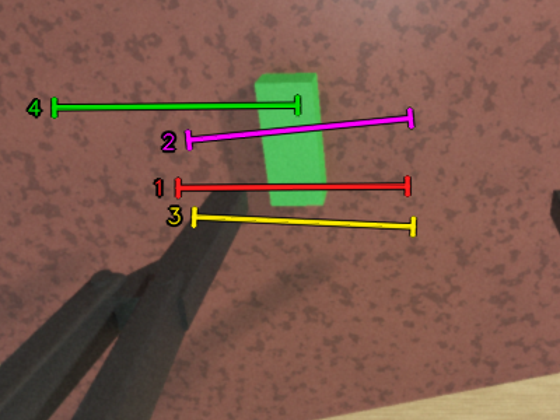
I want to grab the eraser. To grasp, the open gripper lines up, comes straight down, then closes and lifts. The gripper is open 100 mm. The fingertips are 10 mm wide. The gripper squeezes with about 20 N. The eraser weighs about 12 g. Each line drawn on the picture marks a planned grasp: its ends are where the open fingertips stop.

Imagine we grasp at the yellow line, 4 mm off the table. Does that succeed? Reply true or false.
false
